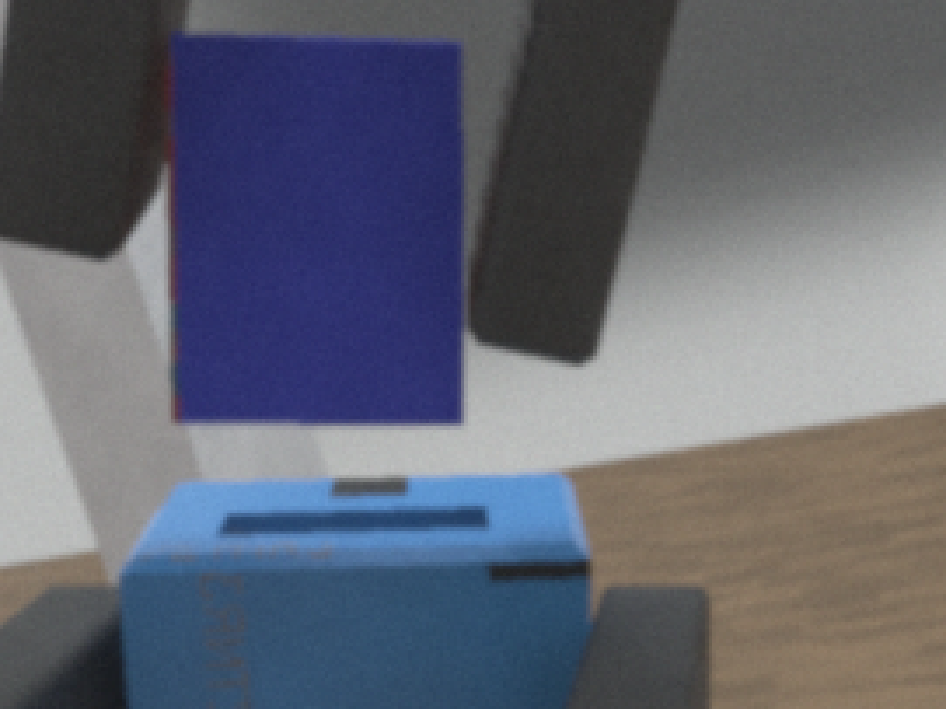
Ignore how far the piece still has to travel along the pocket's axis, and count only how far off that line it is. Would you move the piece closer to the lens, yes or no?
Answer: No
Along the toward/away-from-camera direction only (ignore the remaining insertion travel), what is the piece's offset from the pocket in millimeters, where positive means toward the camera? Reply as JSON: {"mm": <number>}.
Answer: {"mm": 16.3}
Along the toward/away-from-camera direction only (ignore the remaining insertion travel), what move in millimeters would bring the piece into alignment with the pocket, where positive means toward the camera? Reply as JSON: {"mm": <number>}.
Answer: {"mm": -16.3}
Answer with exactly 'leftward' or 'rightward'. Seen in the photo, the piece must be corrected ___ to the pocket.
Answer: rightward
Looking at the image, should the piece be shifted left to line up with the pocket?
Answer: No
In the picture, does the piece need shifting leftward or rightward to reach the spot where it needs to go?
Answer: It needs shifting rightward.
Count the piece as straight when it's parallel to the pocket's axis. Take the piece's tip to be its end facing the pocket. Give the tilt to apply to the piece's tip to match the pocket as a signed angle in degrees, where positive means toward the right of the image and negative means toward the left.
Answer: +2°
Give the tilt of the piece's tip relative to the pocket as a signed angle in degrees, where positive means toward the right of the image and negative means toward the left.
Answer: -2°
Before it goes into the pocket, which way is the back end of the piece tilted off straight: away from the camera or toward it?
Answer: The back end is tilted 8° away from the camera.
